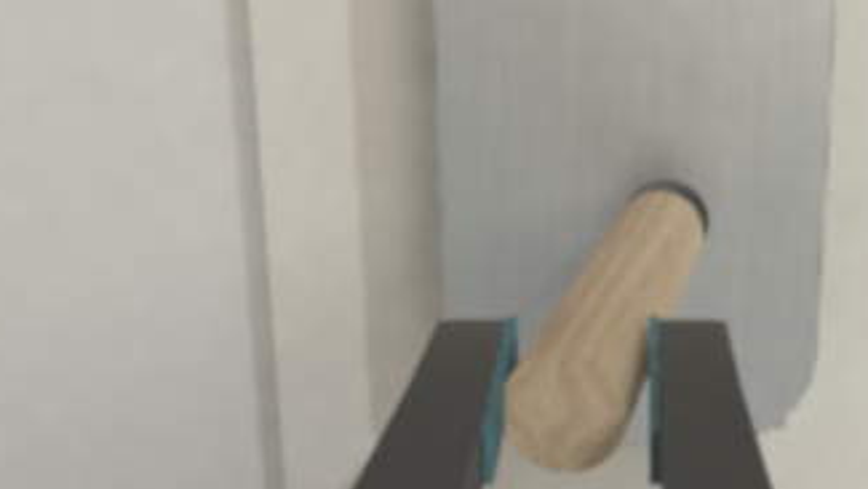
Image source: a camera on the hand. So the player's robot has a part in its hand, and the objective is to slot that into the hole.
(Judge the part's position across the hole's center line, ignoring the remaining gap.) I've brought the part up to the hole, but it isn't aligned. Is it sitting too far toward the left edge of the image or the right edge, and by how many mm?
The left edge, 0.8 mm
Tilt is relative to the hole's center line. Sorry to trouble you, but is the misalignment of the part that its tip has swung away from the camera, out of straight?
Yes
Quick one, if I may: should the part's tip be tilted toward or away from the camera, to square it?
Toward
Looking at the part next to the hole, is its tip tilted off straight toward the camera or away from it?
Its tip is tilted off away from the camera.
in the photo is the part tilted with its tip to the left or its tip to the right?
right
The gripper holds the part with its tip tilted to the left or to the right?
The tip is tilted to the right.
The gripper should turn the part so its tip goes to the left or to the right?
So the tip goes to the left.
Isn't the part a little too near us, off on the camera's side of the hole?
Yes
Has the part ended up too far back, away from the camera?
No
